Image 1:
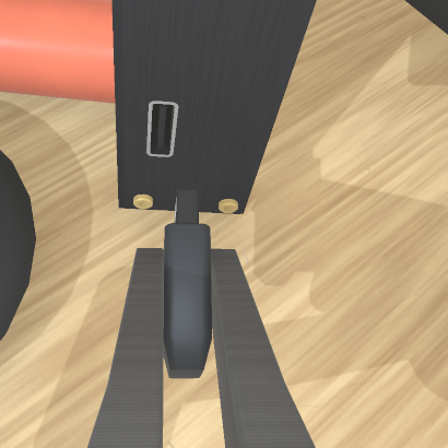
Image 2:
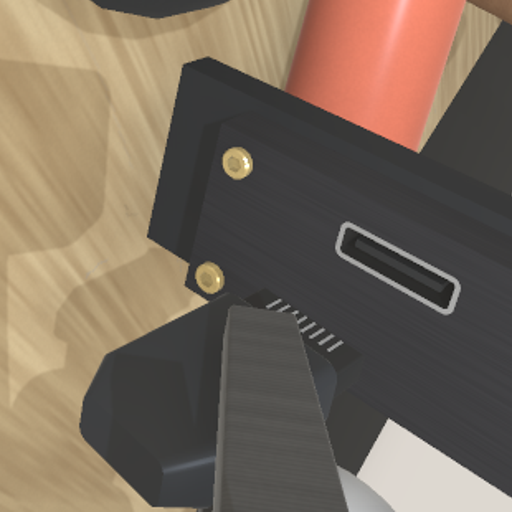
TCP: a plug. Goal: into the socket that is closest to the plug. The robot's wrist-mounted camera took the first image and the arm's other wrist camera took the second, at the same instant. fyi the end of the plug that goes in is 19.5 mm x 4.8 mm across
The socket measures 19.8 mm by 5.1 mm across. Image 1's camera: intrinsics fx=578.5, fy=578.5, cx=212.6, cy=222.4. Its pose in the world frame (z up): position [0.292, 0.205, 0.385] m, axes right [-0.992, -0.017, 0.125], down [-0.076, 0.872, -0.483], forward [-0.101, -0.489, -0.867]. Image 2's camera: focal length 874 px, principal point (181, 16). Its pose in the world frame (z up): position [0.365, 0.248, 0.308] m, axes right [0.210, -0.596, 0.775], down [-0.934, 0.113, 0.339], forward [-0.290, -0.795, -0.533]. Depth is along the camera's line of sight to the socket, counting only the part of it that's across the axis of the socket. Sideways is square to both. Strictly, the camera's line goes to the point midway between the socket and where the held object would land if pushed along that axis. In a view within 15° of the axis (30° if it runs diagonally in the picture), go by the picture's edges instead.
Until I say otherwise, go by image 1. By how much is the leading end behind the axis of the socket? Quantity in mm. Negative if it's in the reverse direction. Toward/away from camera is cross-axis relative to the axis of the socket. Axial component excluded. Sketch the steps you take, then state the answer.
Image 1: leading end at (185, 205), socket at (161, 130)
Image 2: leading end at (309, 332), socket at (395, 266)
Let g be the gap along the axis, d the offset away from image 1's camera, and s the offset to the right in image 1
s ≈ 6.2 mm
In image 1 it looks 17.2 mm out along the axis: 0.79 g + 0.62 d - 0.02 s = 17.2
In image 2 it looks -1.2 mm across the axis (down is positive): -0.88 d + 0.47 s = -1.2
Solving: g = 18.3 mm, d = 4.7 mm
=> 4.7
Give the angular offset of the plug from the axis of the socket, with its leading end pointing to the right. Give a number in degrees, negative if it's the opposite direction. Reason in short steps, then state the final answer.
Leading end at (185, 205)
30 mm back along its center line: (185, 332)
If it were straight, that would be at (184, 327)
The difference has a component of 1.6 px to the right
At about 4.67 px/mm, that's 1.6 / 4.67 = 0.3 mm
Its back end leans asin(0.3 / 30) = 1° that way, so its leading end points to the left
=> -1
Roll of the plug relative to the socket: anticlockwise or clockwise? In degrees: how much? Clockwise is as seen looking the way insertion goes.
Anticlockwise, 2°
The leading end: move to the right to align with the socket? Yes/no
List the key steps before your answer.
Leading end at (185, 205), socket at (161, 130)
Gap along the axis ≈ 18.4 mm
Pushed straight in, it lands at (186, 143)
Its miss has a component of 25.0 px to the right
Scale that way ≈ 4.04 px/mm
Offset = 25.0 / 4.04 = 6.2 mm
=> No
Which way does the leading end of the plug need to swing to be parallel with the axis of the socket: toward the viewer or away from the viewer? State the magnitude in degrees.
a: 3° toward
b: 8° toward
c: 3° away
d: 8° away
d
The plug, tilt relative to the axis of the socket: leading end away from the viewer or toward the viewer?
Toward
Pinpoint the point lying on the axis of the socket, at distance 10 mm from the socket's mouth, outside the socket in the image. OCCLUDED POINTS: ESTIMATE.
(160, 164)
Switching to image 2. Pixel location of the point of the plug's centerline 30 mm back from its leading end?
(170, 417)
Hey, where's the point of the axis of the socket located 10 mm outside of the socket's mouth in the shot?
(368, 290)
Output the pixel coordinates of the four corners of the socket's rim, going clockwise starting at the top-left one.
(346, 225), (456, 284), (447, 310), (339, 251)
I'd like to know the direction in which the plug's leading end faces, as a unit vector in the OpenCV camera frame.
[0.70, -0.11, 0.70]
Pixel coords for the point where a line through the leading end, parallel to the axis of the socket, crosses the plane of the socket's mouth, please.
(362, 286)
